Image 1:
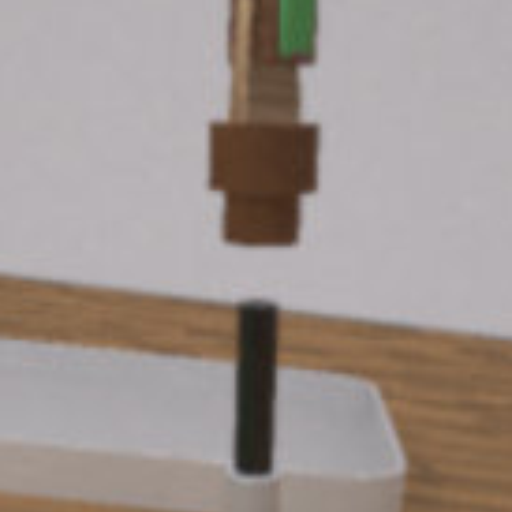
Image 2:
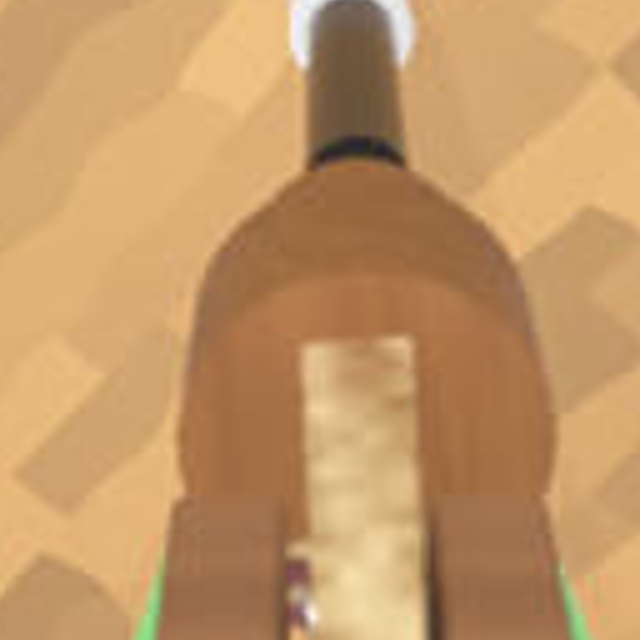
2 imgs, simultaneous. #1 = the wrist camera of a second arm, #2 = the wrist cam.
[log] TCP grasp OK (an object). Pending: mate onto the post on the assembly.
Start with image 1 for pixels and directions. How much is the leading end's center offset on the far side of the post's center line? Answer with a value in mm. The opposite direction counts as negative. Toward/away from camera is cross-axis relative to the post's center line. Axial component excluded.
-0.1

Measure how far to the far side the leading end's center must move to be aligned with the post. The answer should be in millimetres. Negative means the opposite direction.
0.1
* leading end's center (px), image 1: (260, 241)
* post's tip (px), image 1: (258, 303)
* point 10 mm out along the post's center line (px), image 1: (259, 260)
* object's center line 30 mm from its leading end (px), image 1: (264, 107)
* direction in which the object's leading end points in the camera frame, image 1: [-0.02, 0.99, 0.17]
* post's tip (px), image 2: (357, 187)
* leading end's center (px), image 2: (358, 261)
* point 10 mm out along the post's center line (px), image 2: (359, 237)
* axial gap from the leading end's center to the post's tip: 14.3 mm
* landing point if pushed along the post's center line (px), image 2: (355, 187)
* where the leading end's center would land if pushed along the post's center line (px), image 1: (258, 303)

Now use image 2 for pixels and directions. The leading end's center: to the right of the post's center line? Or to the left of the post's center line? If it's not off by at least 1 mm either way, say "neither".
neither
